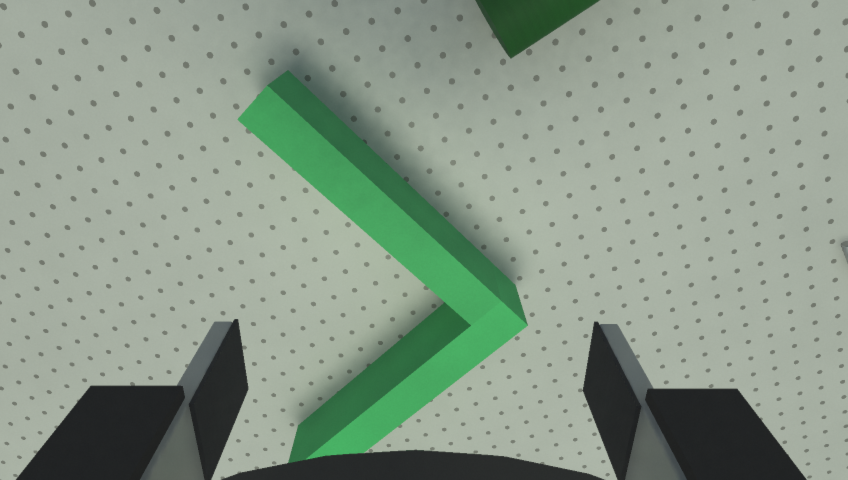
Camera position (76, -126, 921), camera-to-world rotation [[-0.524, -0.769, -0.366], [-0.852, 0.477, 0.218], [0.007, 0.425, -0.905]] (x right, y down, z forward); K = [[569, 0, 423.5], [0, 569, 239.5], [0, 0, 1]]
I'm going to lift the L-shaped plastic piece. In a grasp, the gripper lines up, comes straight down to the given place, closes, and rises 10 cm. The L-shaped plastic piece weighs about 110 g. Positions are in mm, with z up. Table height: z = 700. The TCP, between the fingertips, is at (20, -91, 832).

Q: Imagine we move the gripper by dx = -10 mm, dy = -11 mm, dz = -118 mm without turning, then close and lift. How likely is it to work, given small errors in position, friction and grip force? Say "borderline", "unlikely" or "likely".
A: unlikely

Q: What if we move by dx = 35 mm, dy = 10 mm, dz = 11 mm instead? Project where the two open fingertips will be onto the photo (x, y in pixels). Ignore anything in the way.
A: (28, 266) and (454, 269)

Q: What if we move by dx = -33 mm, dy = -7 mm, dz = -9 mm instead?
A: (373, 420) and (667, 421)
